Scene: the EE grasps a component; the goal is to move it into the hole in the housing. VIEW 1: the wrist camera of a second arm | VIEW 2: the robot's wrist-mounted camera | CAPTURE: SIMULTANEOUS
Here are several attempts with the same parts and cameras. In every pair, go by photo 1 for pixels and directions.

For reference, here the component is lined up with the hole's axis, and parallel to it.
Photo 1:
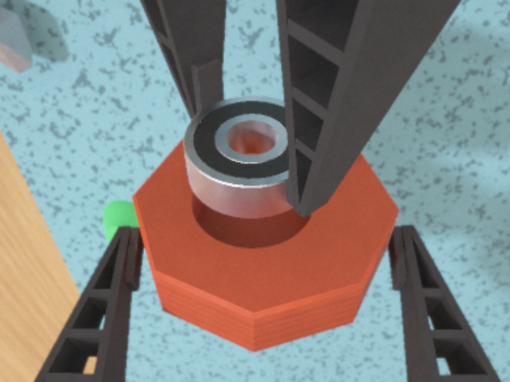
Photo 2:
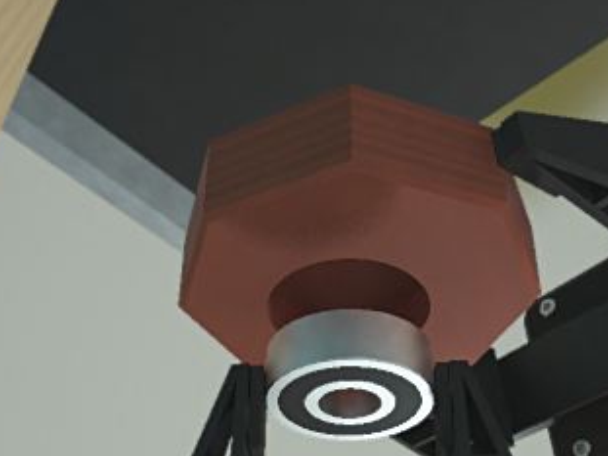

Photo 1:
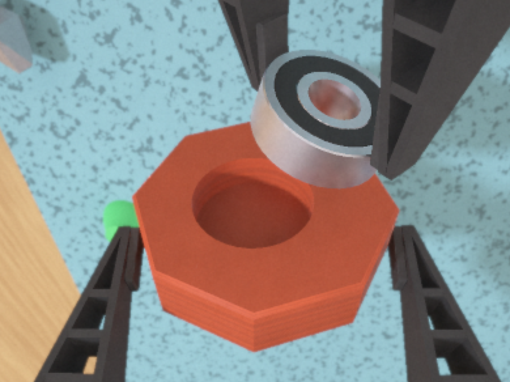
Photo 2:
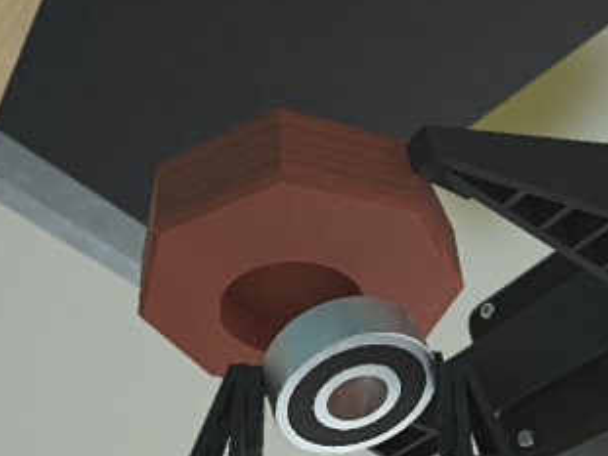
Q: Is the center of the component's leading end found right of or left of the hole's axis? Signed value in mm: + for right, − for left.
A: 13.5
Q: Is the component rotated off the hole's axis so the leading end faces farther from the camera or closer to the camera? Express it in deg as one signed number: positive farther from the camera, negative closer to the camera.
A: 3
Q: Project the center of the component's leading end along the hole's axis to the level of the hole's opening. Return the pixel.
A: (309, 200)
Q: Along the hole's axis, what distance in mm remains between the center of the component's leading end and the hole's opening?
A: 19.7 mm

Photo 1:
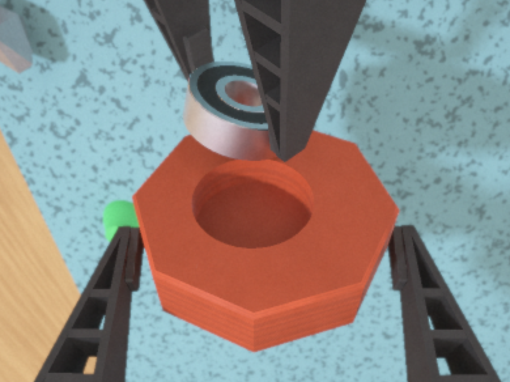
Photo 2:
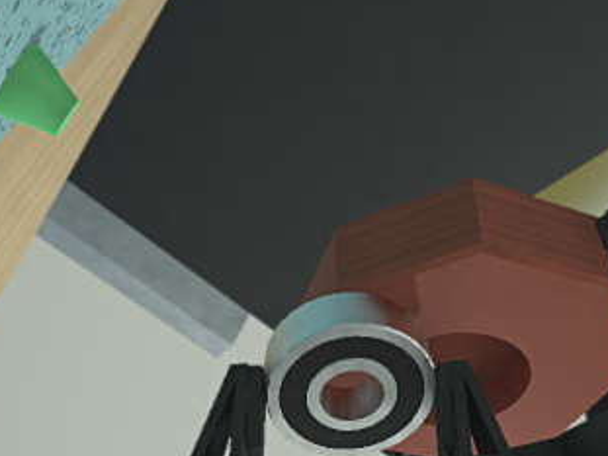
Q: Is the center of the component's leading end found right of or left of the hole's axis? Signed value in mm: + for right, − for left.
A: -3.0
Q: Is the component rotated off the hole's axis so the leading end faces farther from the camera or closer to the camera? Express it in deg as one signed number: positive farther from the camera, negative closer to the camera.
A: -4
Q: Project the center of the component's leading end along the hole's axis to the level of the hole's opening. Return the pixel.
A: (238, 136)
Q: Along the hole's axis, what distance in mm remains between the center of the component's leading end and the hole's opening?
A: 3.9 mm

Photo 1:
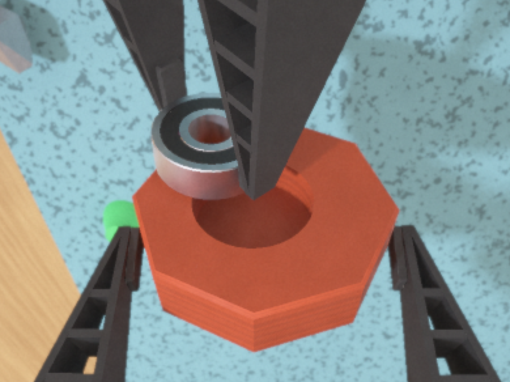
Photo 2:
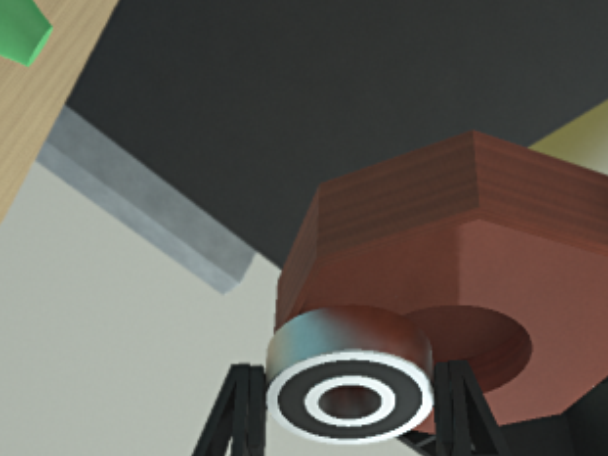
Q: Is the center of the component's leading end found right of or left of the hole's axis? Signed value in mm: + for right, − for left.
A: -9.3
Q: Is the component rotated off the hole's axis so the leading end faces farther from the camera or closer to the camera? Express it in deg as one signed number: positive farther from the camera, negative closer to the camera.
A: 0
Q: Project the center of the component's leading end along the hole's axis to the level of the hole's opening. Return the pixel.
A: (212, 160)
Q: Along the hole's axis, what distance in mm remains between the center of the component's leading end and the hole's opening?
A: 0.9 mm
